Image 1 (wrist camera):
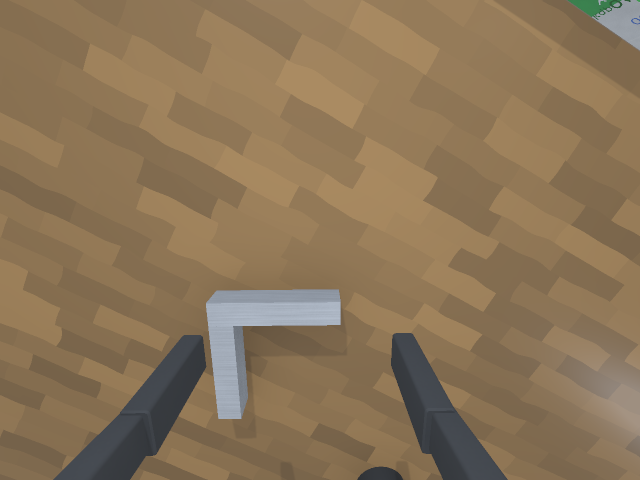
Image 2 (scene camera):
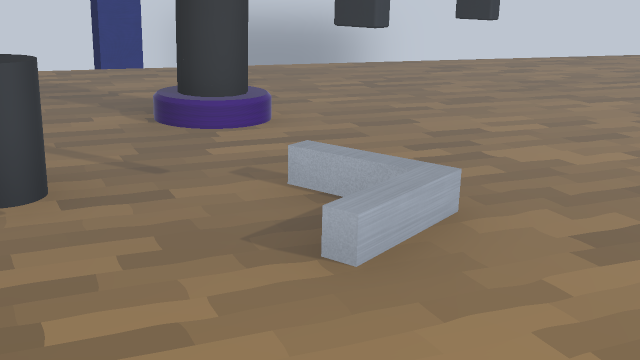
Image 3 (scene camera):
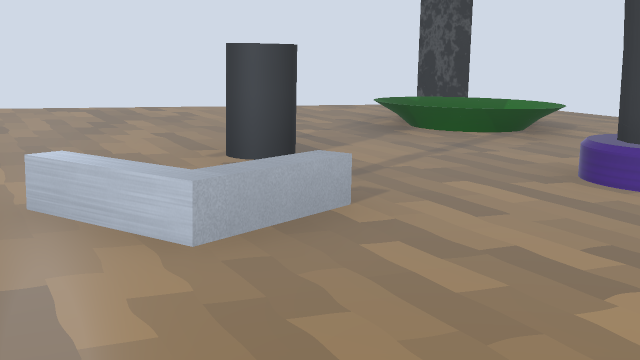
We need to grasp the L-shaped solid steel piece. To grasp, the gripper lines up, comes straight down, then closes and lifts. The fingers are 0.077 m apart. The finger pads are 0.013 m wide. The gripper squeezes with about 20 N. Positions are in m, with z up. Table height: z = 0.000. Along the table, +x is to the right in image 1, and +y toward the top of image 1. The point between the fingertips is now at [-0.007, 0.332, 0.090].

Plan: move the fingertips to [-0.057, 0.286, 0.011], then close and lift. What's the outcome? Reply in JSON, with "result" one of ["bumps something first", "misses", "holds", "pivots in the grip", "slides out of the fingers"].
{"result": "holds"}

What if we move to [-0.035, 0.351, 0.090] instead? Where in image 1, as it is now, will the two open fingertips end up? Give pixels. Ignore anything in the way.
[130, 310] and [323, 308]

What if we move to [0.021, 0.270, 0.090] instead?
[277, 469] and [444, 468]

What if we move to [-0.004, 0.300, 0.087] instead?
[219, 411] and [391, 409]

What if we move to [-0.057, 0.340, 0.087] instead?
[86, 329] and [270, 328]
